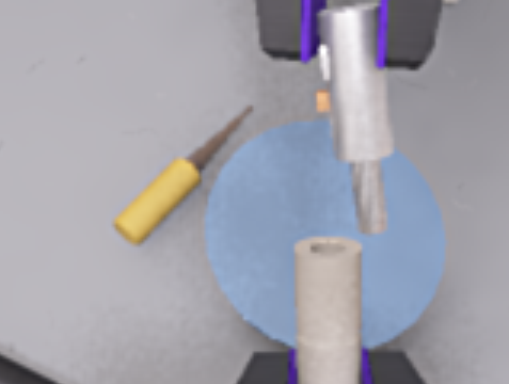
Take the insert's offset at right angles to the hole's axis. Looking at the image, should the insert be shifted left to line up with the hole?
Yes
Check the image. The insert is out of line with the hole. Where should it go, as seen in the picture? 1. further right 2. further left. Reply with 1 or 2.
2
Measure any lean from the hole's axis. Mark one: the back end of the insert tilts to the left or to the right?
left
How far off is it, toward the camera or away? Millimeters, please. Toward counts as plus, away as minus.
-7.6 mm
